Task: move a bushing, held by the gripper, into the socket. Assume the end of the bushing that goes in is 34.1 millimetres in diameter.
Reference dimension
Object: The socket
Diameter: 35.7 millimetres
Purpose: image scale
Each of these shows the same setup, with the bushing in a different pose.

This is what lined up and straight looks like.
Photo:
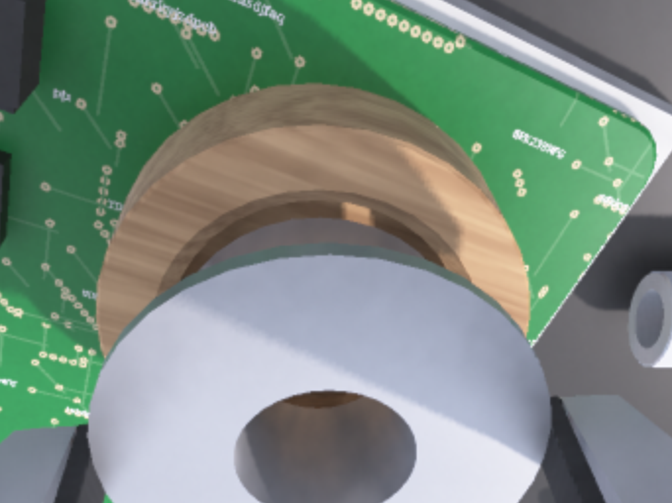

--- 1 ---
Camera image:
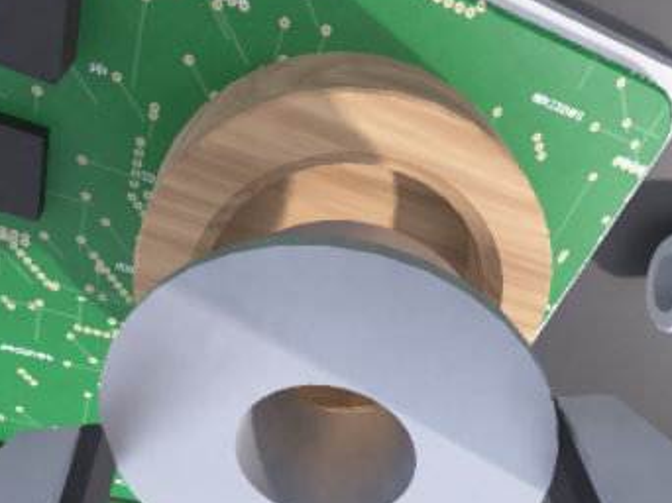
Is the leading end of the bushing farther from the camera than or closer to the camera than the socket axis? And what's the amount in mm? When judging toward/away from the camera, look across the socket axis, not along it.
2 mm farther
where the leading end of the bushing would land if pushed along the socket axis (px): (342, 327)

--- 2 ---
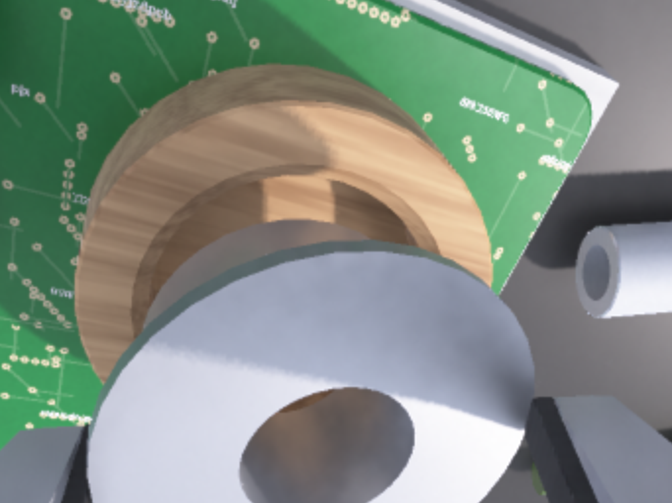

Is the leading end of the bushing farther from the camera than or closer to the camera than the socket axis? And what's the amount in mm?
0 mm
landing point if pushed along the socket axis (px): (281, 329)

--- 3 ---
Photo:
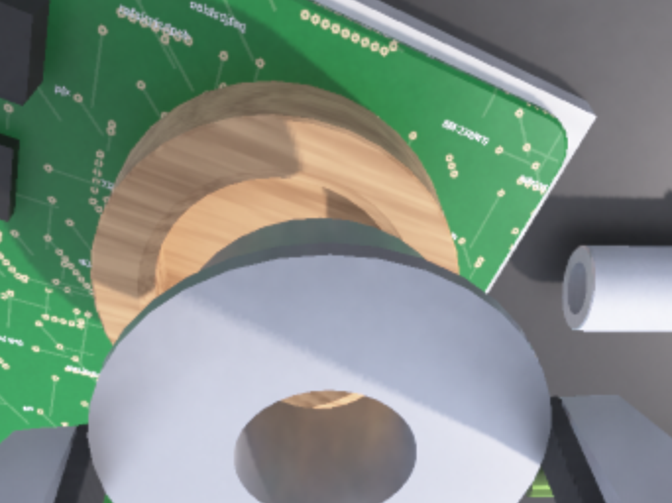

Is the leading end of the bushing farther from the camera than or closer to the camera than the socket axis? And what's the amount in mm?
5 mm closer
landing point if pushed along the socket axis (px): (314, 278)

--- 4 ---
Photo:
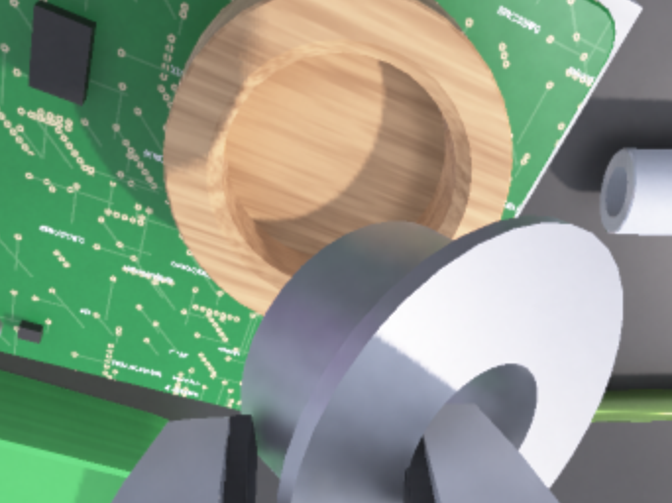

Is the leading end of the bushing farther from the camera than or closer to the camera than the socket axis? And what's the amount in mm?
6 mm farther
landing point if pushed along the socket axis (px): (346, 228)

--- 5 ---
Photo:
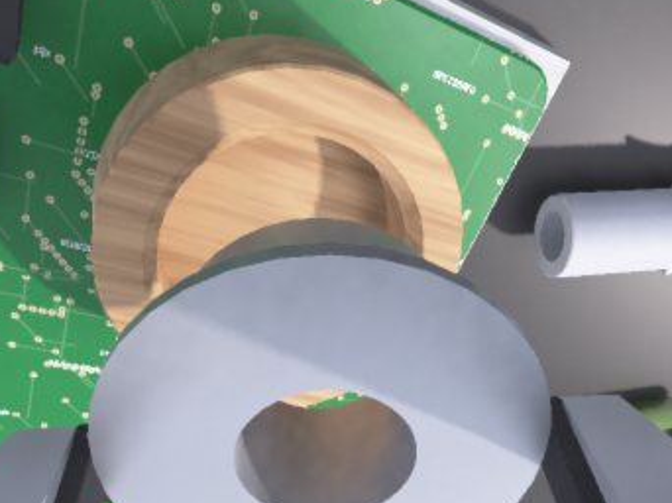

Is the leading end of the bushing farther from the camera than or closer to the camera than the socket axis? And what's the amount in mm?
0 mm
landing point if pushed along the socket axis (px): (290, 272)
